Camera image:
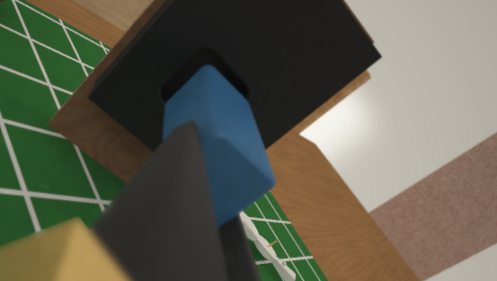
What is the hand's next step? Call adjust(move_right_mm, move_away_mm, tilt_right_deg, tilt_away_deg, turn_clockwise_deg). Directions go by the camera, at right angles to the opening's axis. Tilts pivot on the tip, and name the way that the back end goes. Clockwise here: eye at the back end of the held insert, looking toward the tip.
adjust(-0.4, 0.1, 0, 0, 0)
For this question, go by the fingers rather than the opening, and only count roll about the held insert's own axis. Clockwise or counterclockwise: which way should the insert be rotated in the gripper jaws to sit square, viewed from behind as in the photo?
Clockwise
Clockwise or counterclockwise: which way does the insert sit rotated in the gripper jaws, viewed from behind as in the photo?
Counterclockwise
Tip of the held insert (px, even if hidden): (206, 105)
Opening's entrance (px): (204, 94)
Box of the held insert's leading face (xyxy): [165, 64, 248, 142]
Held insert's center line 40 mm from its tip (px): (216, 172)
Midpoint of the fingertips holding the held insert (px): (208, 172)
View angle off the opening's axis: 22 degrees
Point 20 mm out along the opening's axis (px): (207, 119)
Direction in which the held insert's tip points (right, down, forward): [-0.01, -0.58, 0.81]
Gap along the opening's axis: 10 mm
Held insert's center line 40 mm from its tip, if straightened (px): (215, 171)
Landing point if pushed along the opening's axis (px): (205, 93)
